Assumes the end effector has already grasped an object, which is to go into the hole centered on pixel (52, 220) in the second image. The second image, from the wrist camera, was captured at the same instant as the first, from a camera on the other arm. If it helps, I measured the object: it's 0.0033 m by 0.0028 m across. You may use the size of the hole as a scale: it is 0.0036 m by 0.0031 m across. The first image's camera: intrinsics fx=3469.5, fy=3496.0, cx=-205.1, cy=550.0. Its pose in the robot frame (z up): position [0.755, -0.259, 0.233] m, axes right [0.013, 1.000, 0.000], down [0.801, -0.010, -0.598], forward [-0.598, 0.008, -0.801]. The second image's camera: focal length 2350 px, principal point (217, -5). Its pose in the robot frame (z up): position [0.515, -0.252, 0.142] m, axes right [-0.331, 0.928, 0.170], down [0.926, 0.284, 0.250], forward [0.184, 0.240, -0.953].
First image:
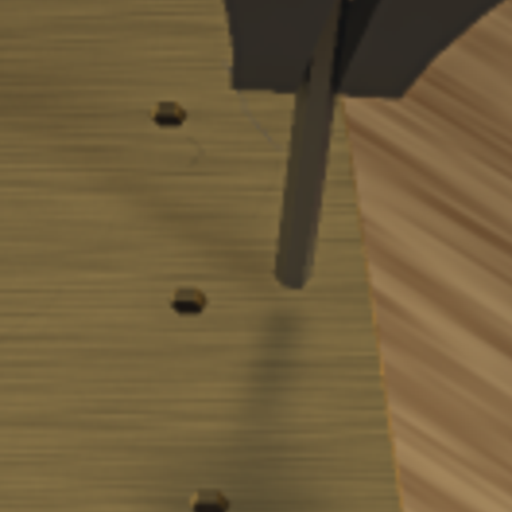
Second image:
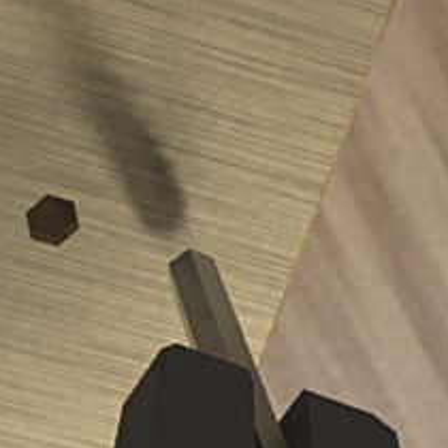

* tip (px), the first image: (292, 277)
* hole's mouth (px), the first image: (187, 300)
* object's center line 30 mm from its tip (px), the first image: (324, 27)
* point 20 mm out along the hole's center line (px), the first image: (209, 140)
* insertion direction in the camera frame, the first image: [0.00, 0.60, 0.80]
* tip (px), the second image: (191, 271)
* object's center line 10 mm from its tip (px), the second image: (213, 333)
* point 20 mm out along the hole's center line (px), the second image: (90, 346)
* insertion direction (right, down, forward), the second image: [-0.17, -0.25, 0.95]
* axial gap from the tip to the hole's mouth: 3 mm
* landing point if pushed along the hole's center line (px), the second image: (184, 255)
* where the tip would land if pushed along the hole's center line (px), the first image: (288, 299)
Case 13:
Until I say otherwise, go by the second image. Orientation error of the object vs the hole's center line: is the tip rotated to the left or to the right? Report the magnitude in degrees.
right, 2°
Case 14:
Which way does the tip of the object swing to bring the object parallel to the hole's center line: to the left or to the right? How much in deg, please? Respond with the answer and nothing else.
left, 2°
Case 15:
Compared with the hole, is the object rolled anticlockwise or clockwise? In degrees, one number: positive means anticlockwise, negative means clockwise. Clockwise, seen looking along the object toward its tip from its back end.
-5
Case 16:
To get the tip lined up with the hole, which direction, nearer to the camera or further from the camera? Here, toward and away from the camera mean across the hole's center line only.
nearer
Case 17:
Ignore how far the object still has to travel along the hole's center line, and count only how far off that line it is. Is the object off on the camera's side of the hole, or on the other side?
the other side
